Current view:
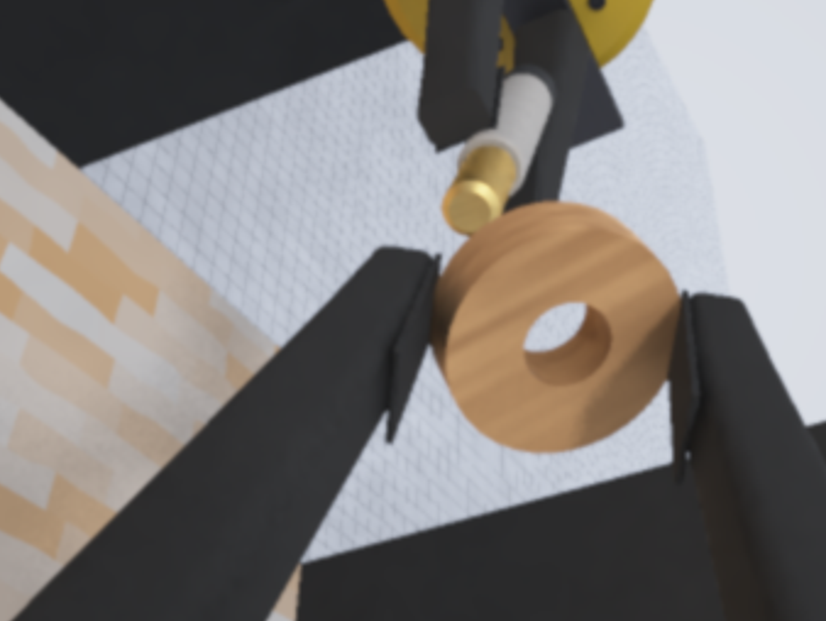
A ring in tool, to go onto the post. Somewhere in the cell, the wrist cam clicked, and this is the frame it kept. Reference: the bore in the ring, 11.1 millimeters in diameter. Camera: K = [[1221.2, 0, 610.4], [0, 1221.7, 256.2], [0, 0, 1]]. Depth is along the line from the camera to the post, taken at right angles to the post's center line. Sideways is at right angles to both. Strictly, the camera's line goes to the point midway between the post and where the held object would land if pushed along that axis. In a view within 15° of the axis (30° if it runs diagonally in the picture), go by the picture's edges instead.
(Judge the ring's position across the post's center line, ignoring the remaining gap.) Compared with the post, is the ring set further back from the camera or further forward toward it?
Further back
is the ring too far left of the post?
no
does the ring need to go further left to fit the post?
yes
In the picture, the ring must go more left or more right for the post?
More left
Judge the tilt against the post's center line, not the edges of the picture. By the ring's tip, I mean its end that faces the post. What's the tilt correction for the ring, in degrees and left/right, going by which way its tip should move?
23° right
